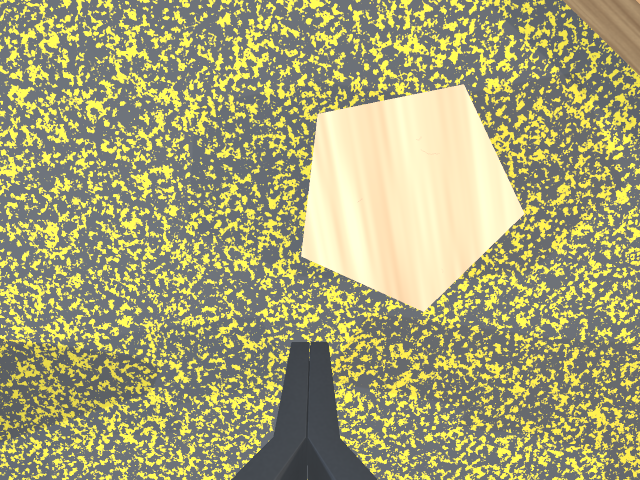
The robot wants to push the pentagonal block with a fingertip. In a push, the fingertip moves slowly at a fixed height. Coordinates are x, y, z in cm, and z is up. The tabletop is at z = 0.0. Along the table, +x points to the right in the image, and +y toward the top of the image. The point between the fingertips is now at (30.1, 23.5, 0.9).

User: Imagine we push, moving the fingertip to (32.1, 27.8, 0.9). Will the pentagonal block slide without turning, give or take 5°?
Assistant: Yes

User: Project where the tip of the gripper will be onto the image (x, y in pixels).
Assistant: (393, 202)

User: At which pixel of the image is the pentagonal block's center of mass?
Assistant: (397, 195)

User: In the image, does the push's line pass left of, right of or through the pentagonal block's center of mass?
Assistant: Through it

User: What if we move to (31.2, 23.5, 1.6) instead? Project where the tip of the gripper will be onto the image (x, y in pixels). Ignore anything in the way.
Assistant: (356, 382)
